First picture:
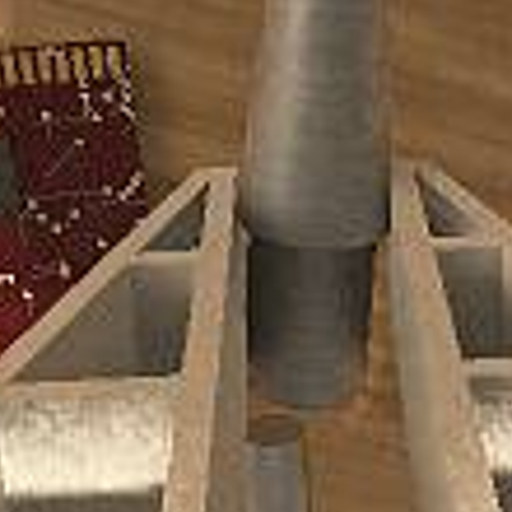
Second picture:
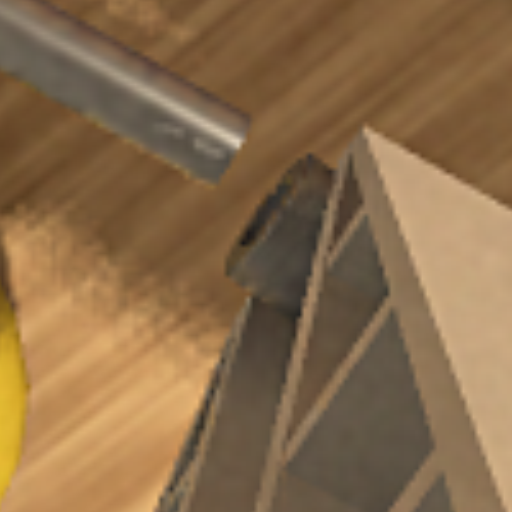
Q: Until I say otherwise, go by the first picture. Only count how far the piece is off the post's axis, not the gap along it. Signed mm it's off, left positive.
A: -3.3 mm
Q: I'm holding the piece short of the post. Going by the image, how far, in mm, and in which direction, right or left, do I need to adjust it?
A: 3.3 mm, left
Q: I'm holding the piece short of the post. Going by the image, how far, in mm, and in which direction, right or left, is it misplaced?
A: 3.3 mm, right
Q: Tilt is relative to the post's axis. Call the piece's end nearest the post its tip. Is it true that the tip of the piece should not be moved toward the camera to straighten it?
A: No
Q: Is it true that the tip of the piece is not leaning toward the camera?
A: Yes
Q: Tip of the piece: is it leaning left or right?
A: Left.
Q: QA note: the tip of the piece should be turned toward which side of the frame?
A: Right
